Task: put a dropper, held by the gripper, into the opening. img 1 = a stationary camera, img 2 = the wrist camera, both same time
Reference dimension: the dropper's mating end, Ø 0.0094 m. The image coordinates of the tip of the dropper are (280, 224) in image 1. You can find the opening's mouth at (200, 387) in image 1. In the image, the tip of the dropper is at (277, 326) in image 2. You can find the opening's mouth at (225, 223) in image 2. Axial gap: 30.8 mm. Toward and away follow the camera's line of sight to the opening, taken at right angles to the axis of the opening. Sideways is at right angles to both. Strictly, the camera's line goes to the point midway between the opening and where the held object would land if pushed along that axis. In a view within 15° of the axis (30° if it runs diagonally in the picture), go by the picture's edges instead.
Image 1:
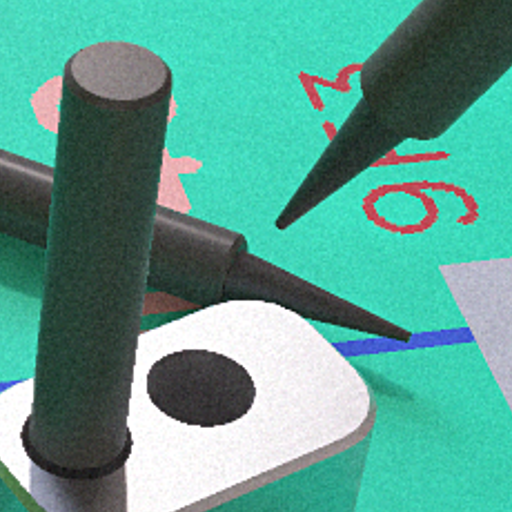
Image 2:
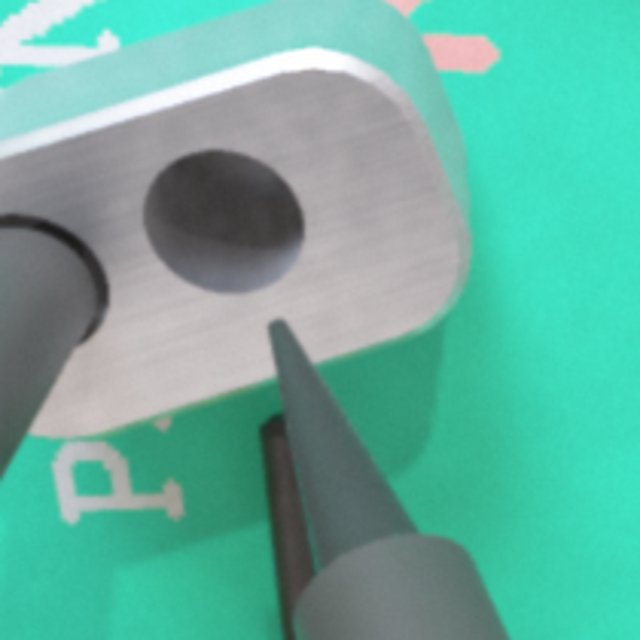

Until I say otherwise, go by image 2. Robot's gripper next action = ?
Swing the dropper's rear end 23 degrees left and 10 degrees towards the camera, pivoting on its tip. Shift the dropper 7.7 mm left and 4.3 mm away from the camera. Then guide it straight in.
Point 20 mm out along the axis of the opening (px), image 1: (215, 291)
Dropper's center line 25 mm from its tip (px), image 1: (372, 129)
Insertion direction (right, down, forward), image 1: [-0.02, 0.72, 0.69]
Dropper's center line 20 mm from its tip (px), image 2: (338, 477)
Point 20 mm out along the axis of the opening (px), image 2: (196, 293)
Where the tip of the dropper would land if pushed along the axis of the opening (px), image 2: (307, 214)
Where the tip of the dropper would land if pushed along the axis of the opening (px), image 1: (253, 375)
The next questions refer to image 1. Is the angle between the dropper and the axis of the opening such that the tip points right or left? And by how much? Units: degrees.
24 degrees left
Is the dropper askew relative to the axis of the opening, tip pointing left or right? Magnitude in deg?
24 degrees left
